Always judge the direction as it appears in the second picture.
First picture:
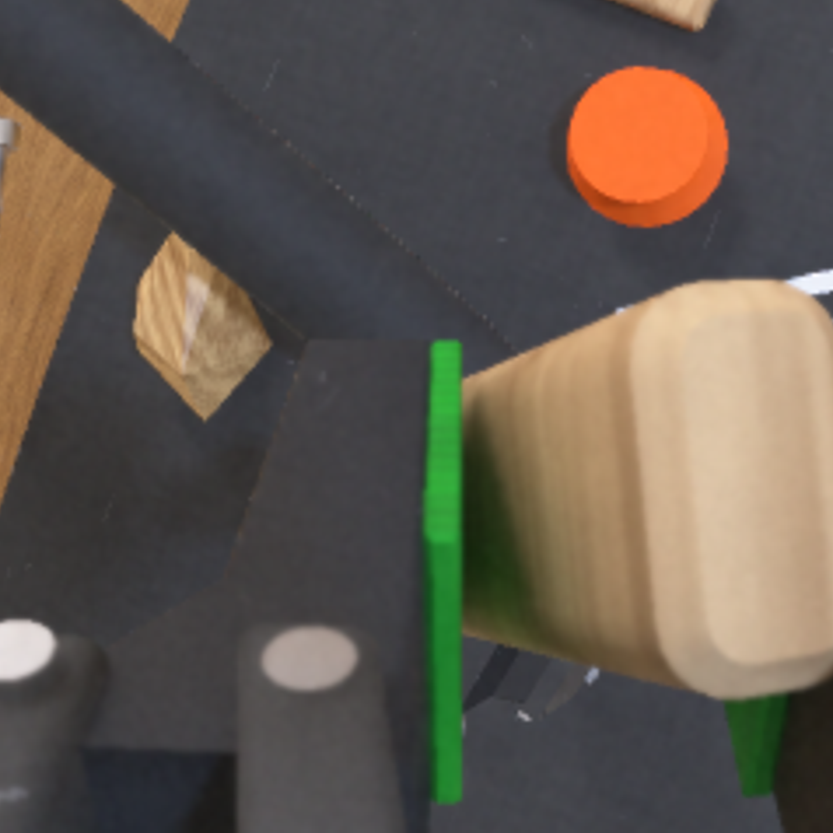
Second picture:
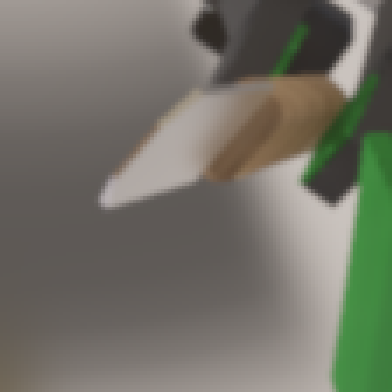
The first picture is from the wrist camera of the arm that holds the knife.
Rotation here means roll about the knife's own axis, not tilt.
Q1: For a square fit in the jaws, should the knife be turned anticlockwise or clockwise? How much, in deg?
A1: anticlockwise, 6 degrees
